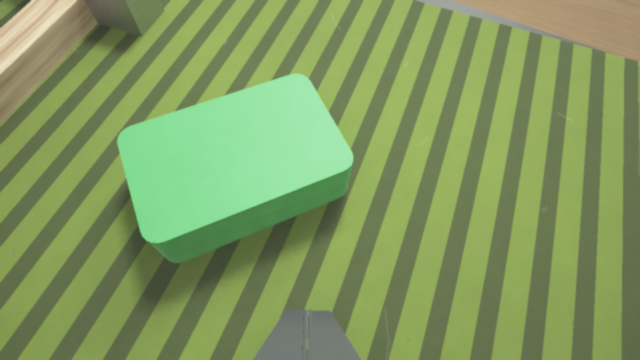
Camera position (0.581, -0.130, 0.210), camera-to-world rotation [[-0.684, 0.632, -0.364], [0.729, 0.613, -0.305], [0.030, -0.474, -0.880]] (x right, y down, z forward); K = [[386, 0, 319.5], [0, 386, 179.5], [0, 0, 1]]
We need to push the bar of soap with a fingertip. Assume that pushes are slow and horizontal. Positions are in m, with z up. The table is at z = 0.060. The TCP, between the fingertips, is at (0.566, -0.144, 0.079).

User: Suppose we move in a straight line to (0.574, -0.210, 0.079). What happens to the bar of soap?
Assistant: It slides, and turns clockwise by about 20° (seen from above).

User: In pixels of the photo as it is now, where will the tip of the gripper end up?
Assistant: (163, 204)

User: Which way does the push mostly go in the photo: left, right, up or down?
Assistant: left

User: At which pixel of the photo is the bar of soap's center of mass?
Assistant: (239, 163)

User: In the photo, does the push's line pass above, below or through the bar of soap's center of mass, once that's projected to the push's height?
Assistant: Below it
